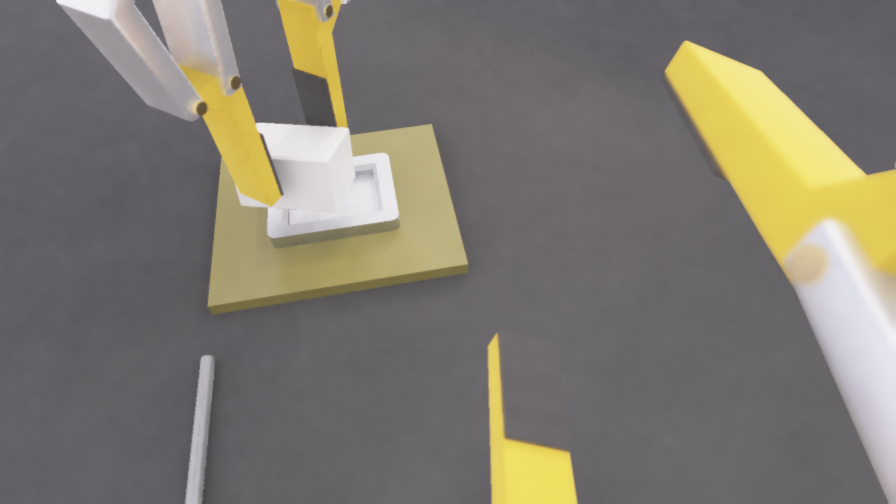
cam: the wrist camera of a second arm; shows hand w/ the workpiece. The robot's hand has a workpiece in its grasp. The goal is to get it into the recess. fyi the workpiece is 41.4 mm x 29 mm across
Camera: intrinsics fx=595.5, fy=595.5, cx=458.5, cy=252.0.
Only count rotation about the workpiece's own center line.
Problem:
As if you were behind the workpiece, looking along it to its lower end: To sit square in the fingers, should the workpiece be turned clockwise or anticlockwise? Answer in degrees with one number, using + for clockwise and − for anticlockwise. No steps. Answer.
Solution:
21.4
